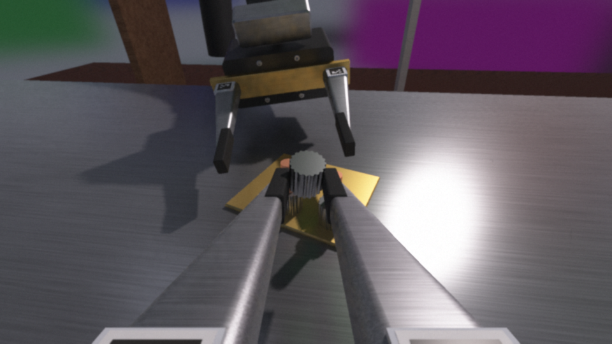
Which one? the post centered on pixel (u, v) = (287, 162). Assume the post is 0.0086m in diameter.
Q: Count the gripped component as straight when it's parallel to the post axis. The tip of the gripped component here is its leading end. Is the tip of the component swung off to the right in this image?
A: No.
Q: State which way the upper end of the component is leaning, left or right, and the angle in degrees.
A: Right, 3 degrees
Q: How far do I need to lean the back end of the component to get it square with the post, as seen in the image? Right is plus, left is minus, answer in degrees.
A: -3°
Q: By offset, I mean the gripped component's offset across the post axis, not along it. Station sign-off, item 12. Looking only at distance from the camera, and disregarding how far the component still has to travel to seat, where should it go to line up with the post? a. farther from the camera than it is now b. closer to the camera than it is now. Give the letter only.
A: a
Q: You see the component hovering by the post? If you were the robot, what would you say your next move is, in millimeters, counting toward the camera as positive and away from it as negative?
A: -29 mm
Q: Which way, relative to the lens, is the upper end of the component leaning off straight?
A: Toward the lens
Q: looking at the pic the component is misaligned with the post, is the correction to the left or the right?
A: to the left
